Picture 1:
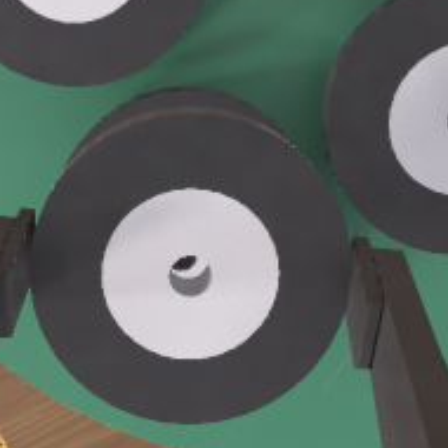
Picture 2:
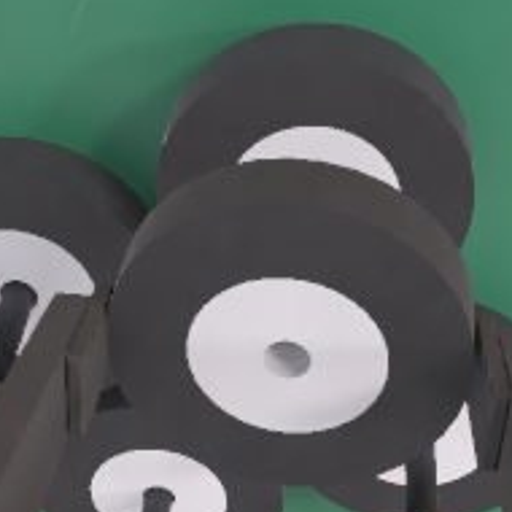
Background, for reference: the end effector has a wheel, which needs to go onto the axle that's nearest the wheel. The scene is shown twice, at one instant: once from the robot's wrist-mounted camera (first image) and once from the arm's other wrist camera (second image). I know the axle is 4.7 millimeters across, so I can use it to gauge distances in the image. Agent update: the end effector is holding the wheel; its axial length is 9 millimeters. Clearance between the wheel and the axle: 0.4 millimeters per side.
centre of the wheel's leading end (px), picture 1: [188, 258]
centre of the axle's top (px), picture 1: [180, 256]
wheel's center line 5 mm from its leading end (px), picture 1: [189, 267]
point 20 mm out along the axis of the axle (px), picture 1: [175, 294]
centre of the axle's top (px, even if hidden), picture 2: [305, 302]
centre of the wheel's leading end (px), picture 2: [295, 308]
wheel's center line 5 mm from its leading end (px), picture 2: [291, 335]
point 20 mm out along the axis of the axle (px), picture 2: [296, 417]
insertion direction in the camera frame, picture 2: [0.09, -0.70, 0.71]
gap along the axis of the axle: 1 mm
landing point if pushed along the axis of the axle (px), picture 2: [296, 301]
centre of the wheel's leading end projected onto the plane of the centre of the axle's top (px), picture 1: [188, 256]

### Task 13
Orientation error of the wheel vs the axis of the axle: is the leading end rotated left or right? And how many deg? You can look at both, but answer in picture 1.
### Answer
3° left

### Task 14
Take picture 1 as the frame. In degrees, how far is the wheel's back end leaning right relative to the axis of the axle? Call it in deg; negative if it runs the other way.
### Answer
3

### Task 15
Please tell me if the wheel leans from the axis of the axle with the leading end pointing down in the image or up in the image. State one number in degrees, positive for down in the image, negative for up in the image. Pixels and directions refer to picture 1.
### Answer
0

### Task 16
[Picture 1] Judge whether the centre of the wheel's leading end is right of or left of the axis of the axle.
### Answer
right

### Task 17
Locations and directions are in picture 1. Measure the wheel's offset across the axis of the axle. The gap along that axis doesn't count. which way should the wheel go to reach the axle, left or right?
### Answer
left

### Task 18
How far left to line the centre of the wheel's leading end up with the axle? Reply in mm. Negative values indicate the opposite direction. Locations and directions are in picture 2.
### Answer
-1

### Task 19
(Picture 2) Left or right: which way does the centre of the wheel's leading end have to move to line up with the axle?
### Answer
right
